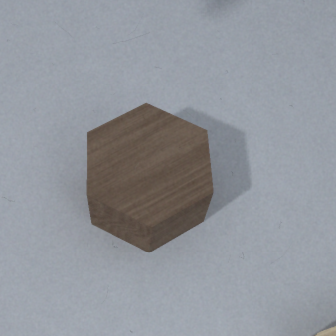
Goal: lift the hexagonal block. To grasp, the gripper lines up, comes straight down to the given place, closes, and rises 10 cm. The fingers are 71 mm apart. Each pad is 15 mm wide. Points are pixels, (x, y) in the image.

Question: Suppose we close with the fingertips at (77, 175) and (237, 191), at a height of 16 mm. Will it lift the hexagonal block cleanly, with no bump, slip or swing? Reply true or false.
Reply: true
